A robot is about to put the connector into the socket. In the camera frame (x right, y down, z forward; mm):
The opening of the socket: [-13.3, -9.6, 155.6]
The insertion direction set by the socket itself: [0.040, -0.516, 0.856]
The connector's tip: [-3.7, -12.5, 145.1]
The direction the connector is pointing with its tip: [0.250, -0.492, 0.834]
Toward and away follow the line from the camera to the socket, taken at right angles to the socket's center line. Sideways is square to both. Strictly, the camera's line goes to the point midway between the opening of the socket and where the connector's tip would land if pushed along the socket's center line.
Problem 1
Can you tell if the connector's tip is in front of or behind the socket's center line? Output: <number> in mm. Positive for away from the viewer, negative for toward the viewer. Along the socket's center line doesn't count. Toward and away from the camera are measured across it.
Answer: -9.7
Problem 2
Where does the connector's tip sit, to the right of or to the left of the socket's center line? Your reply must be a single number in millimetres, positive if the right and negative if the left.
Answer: 8.1
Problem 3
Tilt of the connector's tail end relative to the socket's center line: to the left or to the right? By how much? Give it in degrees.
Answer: left, 12°
